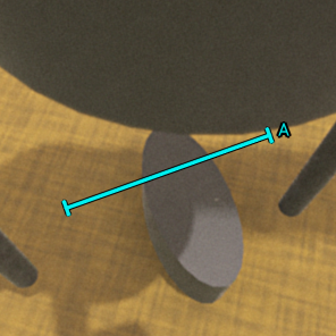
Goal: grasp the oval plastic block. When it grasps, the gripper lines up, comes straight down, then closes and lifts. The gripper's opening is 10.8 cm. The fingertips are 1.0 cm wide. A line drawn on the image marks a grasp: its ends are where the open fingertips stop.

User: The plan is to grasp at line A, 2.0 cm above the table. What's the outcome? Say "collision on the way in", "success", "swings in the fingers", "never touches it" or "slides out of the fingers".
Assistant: success
